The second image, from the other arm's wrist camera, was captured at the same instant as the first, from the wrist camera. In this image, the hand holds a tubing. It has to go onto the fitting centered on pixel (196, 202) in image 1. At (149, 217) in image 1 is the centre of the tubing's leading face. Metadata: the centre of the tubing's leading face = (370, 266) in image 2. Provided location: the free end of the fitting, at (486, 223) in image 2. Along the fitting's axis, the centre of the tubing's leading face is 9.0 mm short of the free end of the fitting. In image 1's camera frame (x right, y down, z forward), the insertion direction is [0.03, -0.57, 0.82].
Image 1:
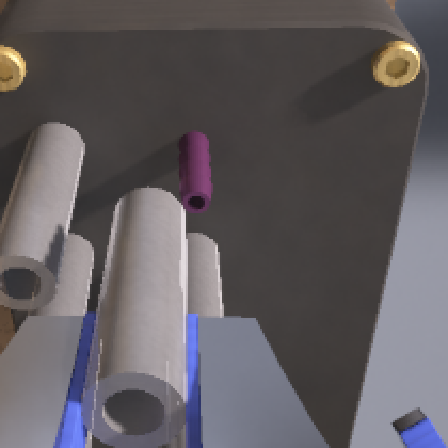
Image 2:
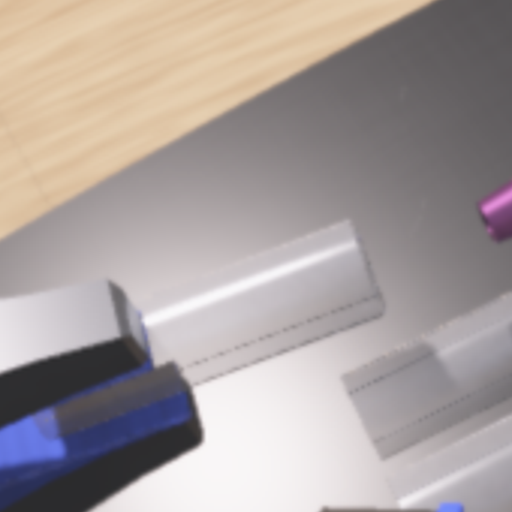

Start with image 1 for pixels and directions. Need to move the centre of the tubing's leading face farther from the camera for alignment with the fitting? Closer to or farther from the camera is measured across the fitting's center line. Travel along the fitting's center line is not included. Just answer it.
Yes

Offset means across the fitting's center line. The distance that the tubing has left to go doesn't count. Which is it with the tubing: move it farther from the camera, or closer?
Move it farther from the camera, 4.4 mm.
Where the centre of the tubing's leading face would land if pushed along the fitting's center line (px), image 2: (471, 218)
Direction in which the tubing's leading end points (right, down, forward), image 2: [0.93, -0.35, 0.15]
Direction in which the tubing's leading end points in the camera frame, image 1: [0.04, -0.47, 0.88]
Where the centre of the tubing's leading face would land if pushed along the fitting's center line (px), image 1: (151, 173)
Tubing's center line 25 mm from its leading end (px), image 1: (136, 374)

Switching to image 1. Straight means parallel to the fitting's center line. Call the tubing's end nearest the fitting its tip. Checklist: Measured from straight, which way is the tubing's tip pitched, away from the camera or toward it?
The tip is pitched 6° away from the camera.
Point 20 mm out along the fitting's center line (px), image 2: (245, 338)
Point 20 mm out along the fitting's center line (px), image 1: (201, 316)
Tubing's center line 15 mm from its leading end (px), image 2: (194, 332)
